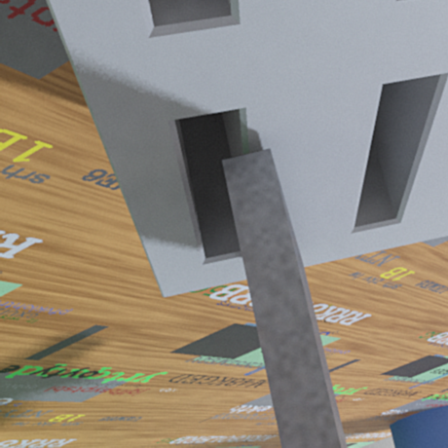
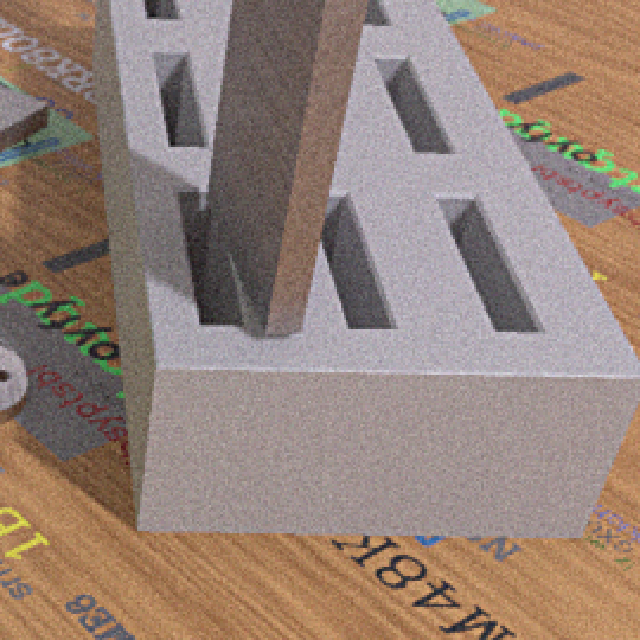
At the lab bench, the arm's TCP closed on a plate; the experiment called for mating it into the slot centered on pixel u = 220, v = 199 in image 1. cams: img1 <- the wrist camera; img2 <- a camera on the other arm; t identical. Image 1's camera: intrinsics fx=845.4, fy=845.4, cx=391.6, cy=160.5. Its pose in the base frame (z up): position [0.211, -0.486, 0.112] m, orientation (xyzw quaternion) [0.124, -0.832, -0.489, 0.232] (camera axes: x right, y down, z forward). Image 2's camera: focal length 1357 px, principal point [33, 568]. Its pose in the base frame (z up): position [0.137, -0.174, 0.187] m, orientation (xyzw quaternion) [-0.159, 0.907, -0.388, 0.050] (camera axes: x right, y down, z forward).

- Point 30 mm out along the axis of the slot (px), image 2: [231, 87]
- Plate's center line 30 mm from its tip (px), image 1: [316, 426]
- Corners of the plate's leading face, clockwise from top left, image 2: [205, 200], [237, 198], [301, 333], [265, 335]
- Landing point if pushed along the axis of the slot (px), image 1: [266, 208]
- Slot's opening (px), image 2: [208, 251]
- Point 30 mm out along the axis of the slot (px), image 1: [264, 417]
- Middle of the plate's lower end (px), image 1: [269, 219]
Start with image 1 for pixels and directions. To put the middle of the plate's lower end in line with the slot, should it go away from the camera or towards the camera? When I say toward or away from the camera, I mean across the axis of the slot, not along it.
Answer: Towards
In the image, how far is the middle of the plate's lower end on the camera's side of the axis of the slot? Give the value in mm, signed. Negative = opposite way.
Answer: -6.5
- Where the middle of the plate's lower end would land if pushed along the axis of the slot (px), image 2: [249, 271]
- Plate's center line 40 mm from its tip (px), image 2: [288, 32]
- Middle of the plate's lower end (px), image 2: [250, 262]
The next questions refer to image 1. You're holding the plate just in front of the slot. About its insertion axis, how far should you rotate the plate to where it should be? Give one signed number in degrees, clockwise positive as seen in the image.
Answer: +7°
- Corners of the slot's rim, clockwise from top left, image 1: [174, 122], [240, 111], [252, 252], [206, 262]
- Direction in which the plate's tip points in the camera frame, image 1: [-0.26, -0.87, 0.41]
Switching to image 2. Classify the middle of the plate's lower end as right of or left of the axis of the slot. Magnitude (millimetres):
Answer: Right, 7.4 mm
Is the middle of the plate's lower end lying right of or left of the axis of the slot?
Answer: Right
